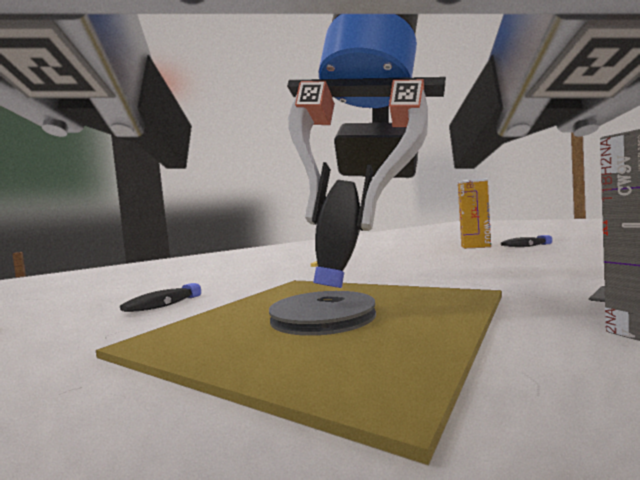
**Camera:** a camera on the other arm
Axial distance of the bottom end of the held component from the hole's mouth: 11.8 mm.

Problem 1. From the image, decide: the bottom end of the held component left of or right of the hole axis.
left

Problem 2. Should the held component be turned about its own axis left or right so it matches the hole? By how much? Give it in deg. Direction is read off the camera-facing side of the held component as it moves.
left, 26 degrees

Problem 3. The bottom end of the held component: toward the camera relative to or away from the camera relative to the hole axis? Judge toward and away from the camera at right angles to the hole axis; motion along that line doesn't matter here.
toward

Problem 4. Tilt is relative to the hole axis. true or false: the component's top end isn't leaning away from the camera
false

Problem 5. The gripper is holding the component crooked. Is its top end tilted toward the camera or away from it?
away

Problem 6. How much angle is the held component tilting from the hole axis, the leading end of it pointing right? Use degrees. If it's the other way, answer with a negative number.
-15

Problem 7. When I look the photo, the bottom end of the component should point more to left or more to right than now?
right

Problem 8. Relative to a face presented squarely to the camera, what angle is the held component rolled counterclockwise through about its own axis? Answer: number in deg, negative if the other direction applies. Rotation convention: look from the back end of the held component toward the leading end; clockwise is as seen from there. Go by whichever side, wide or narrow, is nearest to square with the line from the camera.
-6

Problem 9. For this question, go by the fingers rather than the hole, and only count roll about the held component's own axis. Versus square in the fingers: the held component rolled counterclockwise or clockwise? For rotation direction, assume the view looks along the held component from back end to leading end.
counterclockwise
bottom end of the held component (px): [327, 285]
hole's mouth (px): [330, 299]
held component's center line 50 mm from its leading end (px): [342, 201]
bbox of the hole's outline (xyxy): [317, 296, 344, 302]
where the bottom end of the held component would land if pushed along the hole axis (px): [329, 306]
